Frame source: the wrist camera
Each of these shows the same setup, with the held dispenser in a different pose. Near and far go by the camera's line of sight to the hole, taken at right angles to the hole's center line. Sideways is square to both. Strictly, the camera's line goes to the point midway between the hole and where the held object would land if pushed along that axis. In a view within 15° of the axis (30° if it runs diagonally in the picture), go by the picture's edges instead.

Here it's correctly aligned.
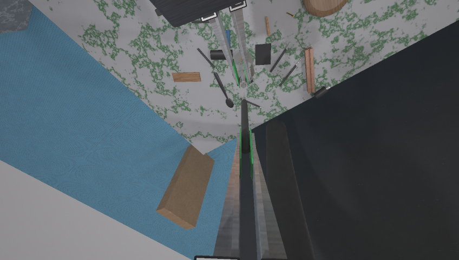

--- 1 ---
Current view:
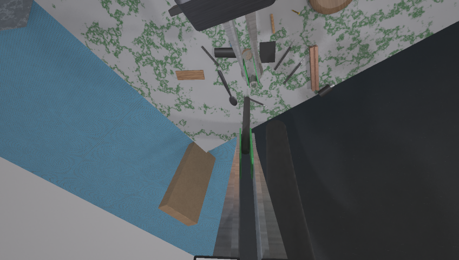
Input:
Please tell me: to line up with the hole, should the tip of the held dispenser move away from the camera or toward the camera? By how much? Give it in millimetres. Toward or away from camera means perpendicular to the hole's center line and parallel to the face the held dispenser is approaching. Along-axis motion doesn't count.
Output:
7 mm away
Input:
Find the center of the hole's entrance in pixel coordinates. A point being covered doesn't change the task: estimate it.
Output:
(253, 85)
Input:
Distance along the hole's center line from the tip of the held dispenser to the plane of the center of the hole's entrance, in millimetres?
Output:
Unclear at this size: roughly 10 to 35 mm. A closer look would help.

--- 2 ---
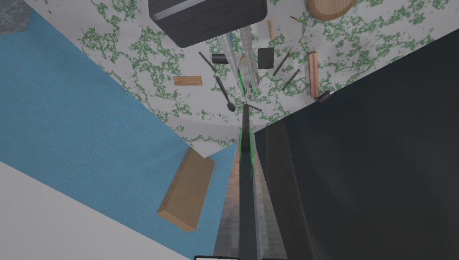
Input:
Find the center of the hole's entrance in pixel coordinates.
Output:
(249, 96)
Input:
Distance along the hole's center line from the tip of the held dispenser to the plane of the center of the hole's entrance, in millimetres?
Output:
Unclear at this size: roughly 0 to 15 mm. A closer look would help.

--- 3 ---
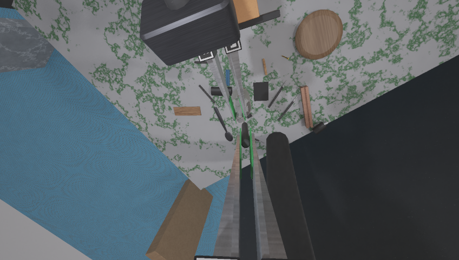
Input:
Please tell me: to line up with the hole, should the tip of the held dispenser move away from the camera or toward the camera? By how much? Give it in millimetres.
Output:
1 mm toward
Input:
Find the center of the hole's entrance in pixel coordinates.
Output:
(240, 120)
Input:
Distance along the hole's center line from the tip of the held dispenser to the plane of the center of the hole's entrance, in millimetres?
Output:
Unclear at this size: roughly 0 to 13 mm. A closer look would help.

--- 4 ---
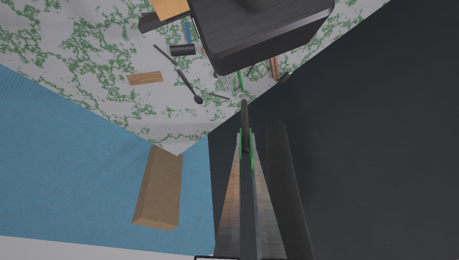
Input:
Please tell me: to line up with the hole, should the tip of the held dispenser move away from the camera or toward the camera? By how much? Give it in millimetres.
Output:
5 mm away
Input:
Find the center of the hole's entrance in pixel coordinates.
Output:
(241, 96)
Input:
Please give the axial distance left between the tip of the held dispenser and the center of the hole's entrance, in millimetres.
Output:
3
